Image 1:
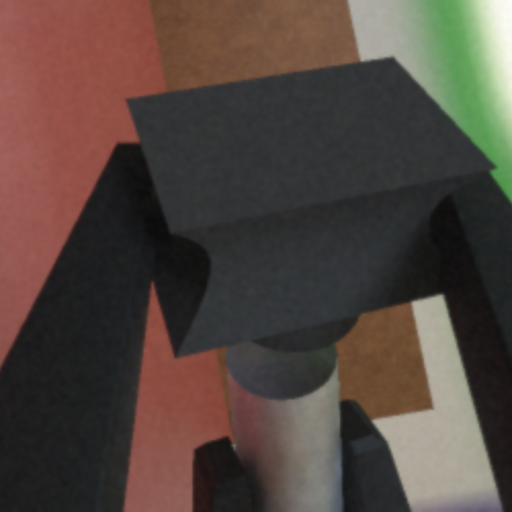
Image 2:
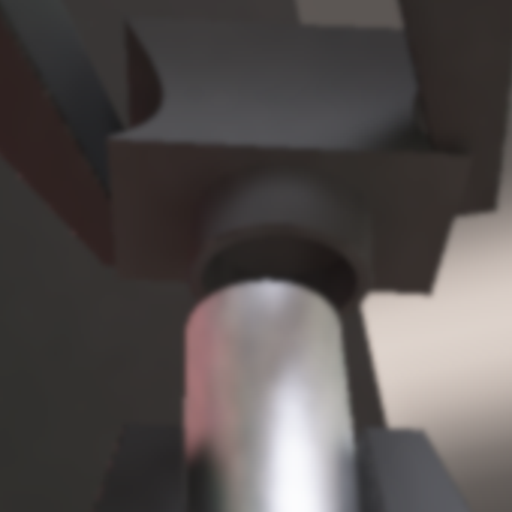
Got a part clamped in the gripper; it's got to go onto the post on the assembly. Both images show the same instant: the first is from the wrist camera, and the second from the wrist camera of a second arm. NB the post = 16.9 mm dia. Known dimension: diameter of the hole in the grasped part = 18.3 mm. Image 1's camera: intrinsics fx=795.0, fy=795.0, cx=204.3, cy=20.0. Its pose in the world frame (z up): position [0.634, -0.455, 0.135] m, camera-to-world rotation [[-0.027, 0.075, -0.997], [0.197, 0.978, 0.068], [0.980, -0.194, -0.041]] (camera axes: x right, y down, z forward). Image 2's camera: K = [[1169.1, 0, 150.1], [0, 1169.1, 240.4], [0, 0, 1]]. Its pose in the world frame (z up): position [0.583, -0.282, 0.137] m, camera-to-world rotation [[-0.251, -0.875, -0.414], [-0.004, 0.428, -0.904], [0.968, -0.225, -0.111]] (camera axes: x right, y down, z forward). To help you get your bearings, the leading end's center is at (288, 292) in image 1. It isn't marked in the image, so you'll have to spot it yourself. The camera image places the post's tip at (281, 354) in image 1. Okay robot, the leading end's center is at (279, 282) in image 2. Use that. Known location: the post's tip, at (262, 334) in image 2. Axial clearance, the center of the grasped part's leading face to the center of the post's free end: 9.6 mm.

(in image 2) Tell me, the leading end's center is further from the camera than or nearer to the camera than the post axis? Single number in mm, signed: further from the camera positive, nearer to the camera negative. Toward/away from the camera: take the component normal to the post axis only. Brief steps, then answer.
Image 2: leading end at (279, 282), post at (262, 334)
Image 1: leading end at (288, 292), post at (281, 354)
Let g be the gap along the axis, d the offset away from image 2's camera, and s the offset to the right in image 2
s ≈ 2.2 mm
In image 2 it looks 6.0 mm out along the axis: 0.76 g - 0.65 d + 0.01 s = 6.0
In image 1 it looks 8.5 mm out along the axis: 0.7 g + 0.7 d + 0.14 s = 8.5
Solving: g = 9.6 mm, d = 2.1 mm
So: 2.1
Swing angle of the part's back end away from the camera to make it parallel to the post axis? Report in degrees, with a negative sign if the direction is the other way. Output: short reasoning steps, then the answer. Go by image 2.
Leading end at (279, 282)
20 mm back along its center line: (281, 156)
If it were straight, that would be at (271, 170)
The difference has a component of 14.6 px nearer to the camera
At about 5.87 px/mm, that's 14.6 / 5.87 = 2.5 mm
Its back end leans asin(2.5 / 20) = 7° that way, so its leading end points further from the camera
So: 7
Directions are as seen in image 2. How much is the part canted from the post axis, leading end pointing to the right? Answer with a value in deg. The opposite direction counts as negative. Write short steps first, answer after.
Leading end at (279, 282)
20 mm back along its center line: (281, 156)
If it were straight, that would be at (271, 170)
The difference has a component of 10.5 px to the right
At about 7.8 px/mm, that's 10.5 / 7.8 = 1.3 mm
Its back end leans asin(1.3 / 20) = 4° that way, so its leading end points to the left
So: -4
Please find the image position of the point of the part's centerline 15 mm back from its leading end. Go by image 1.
(293, 216)
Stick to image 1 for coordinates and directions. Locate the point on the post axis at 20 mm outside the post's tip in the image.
(273, 246)
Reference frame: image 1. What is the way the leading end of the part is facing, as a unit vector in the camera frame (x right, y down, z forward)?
[0.00, 0.88, 0.48]
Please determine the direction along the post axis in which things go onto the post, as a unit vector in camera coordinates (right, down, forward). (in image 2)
[-0.03, 0.70, -0.71]
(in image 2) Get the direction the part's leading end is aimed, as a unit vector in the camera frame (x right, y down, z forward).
[-0.08, 0.79, -0.61]
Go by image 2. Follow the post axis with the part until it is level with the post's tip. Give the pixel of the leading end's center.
(283, 345)
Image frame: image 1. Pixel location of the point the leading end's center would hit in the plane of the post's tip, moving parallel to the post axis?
(291, 341)
